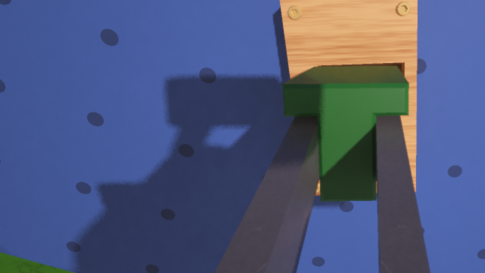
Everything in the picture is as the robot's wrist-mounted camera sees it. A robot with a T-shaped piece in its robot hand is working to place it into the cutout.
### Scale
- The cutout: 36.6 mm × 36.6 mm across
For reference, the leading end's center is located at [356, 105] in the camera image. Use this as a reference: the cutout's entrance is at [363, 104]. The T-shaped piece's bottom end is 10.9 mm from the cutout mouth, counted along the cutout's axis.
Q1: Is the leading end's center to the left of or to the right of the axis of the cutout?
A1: Left

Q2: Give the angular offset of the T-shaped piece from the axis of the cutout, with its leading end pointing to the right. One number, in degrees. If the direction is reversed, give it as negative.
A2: +1

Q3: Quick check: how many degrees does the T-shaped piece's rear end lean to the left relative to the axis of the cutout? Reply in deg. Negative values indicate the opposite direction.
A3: +1

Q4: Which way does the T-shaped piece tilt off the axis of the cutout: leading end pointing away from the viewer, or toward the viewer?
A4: Away

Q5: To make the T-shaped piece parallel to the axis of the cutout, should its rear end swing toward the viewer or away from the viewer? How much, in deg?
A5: Away, 11 degrees

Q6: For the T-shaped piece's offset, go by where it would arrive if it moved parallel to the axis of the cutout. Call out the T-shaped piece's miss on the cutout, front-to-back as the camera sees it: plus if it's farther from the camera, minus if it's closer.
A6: -3.6 mm

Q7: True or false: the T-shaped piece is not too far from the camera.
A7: True

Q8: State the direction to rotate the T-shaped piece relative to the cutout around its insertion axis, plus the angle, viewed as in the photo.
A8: counterclockwise, 2°

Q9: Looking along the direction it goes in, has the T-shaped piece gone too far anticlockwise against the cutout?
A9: No

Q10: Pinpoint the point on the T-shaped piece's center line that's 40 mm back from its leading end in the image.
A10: [349, 136]

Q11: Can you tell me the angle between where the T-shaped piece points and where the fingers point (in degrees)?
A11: 11 degrees

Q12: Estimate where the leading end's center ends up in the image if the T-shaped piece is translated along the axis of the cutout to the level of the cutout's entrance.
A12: [357, 95]

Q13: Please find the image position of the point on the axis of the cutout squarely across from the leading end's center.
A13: [362, 114]

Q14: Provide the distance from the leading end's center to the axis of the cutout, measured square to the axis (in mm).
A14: 4.5 mm
